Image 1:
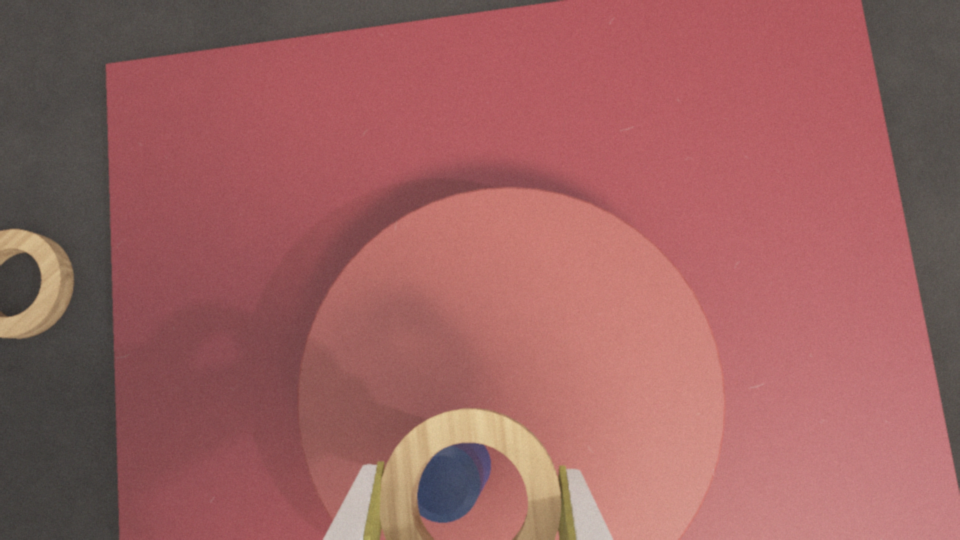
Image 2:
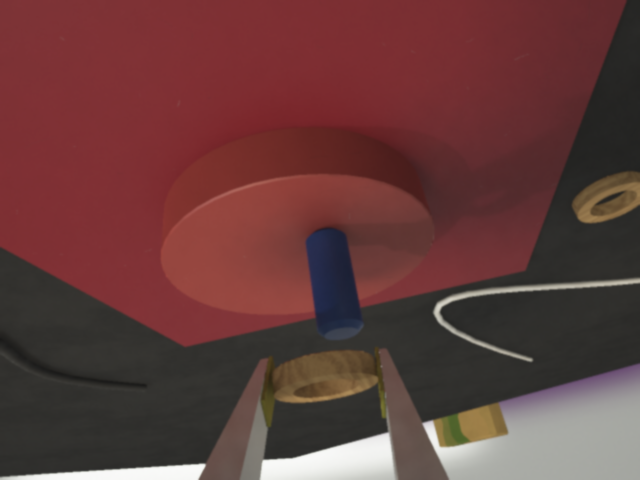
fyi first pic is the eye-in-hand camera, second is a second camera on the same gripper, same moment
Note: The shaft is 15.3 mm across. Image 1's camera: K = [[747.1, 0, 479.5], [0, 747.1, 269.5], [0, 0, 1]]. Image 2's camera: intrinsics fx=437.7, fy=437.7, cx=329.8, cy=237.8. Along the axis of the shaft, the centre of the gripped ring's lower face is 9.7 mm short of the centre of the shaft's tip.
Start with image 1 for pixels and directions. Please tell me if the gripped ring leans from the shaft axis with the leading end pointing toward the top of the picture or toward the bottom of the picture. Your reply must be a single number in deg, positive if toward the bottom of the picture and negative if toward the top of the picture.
0
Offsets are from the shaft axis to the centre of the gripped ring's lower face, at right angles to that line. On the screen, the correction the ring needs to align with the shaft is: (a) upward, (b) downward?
(a) upward
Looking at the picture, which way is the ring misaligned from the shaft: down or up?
Down
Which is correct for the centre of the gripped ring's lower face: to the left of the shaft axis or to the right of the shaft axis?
Right
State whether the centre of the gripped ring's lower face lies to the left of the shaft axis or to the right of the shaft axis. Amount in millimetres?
Right, 7.1 mm
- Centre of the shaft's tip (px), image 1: [440, 484]
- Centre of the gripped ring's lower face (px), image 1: [472, 496]
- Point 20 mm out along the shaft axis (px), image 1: [425, 500]
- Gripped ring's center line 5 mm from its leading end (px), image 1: [469, 501]
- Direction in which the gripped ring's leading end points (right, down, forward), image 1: [0.09, 0.15, 0.99]
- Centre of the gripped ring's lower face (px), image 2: [323, 367]
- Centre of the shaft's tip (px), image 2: [341, 333]
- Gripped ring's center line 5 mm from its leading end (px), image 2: [326, 383]
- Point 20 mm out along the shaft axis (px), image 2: [352, 397]
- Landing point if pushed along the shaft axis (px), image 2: [319, 337]
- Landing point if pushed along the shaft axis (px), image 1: [477, 489]
